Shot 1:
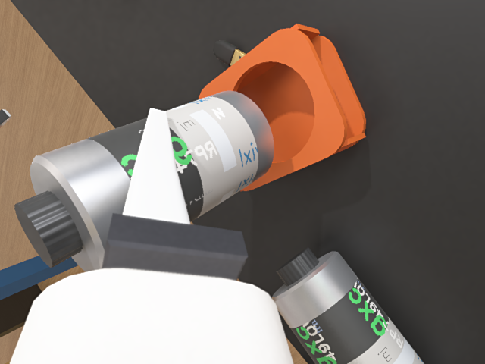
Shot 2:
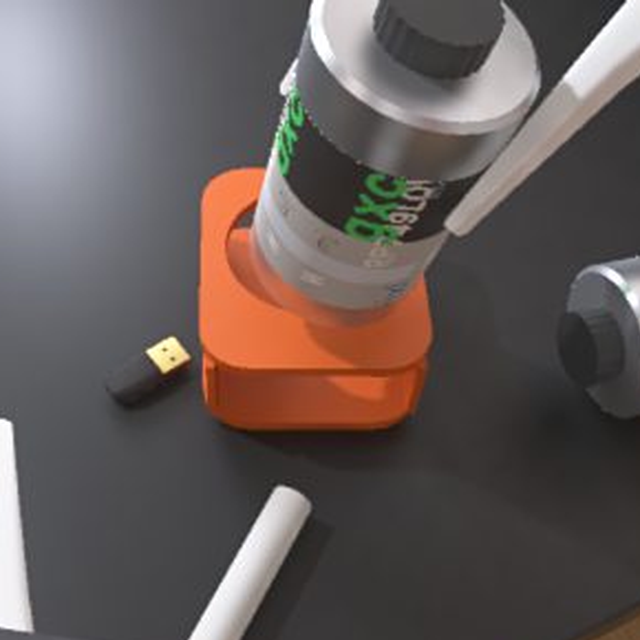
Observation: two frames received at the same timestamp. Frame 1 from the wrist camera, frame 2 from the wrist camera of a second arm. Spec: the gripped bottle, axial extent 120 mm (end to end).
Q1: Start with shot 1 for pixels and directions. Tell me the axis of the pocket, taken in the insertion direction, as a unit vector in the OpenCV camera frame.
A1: [0.58, -0.23, 0.78]
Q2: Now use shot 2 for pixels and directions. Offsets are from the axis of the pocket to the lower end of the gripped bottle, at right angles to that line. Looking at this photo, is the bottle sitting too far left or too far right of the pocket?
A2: It's sitting too far right.
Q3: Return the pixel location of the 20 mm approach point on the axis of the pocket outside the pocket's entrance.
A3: [315, 208]
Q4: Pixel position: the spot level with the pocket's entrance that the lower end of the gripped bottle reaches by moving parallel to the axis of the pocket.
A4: [330, 282]
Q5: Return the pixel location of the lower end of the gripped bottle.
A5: [333, 254]
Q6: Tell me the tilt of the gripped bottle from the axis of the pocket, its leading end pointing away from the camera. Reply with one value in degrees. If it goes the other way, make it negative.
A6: 11
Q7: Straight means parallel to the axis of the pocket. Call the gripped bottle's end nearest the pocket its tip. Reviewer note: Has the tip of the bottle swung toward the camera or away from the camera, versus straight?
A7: The tip has swung 11° away from the camera.
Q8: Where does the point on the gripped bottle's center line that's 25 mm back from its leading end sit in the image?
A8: [350, 214]
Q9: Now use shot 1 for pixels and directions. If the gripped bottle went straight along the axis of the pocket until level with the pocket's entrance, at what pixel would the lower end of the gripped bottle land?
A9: [252, 133]
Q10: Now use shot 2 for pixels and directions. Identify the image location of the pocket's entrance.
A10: [311, 247]
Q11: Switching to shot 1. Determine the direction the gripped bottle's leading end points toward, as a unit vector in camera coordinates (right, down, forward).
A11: [0.66, -0.41, 0.63]
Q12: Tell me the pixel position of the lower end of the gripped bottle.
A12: [239, 136]
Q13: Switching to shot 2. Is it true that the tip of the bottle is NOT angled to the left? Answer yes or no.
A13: no
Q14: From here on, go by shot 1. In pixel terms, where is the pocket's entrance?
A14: [268, 114]
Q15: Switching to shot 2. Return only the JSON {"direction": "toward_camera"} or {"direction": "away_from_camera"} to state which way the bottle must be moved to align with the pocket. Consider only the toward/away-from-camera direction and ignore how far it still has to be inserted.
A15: {"direction": "away_from_camera"}
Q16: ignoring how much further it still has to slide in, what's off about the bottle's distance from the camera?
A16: it's too close
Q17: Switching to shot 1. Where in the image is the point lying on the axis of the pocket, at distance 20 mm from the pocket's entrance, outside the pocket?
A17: [249, 116]
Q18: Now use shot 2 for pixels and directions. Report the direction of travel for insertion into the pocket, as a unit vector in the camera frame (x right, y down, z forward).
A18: [0.01, 0.41, 0.91]
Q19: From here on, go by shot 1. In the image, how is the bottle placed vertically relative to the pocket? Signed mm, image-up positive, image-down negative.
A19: -9.9 mm
